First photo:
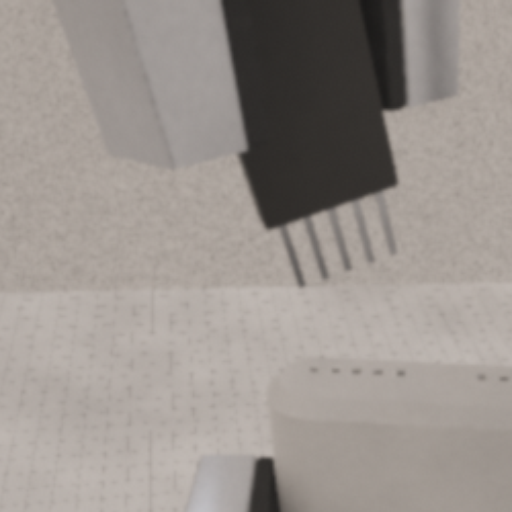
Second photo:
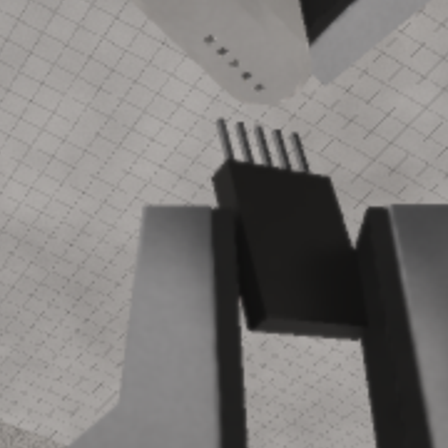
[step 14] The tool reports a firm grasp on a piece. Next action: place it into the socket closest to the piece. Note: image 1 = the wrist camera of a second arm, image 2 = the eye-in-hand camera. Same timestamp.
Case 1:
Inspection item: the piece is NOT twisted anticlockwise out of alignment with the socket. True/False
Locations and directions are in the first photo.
False
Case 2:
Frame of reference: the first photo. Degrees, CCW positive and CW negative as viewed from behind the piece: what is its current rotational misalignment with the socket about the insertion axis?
24°
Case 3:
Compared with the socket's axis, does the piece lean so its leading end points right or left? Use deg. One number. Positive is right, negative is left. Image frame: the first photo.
13
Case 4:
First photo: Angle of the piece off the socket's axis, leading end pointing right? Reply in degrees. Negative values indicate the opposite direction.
13
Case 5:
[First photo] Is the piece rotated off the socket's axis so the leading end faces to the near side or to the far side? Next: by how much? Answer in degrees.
near side, 2°
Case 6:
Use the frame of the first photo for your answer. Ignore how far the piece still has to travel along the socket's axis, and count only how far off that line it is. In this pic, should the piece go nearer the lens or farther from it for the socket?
Farther
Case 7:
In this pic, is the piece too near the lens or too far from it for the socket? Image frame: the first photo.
Too near
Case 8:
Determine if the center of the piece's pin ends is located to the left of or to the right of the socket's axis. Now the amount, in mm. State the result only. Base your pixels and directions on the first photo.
left, 1 mm
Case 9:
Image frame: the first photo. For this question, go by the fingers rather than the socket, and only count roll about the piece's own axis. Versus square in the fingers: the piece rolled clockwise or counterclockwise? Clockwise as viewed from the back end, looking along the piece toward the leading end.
clockwise
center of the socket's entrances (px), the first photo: x=356, y=370
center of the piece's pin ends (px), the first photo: x=348, y=269
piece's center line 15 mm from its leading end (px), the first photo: x=304, y=117
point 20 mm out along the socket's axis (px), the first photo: x=350, y=200
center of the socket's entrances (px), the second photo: x=234, y=64
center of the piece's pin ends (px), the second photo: x=257, y=127
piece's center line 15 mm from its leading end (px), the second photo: x=287, y=234
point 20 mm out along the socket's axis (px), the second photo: x=247, y=172
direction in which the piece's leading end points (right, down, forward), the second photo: [-0.14, -0.83, 0.55]
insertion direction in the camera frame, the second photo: [0.01, -0.72, 0.69]
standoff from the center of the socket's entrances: 14 mm
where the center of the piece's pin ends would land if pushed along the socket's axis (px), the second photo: x=248, y=57
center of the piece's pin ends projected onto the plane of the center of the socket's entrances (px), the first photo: x=352, y=379
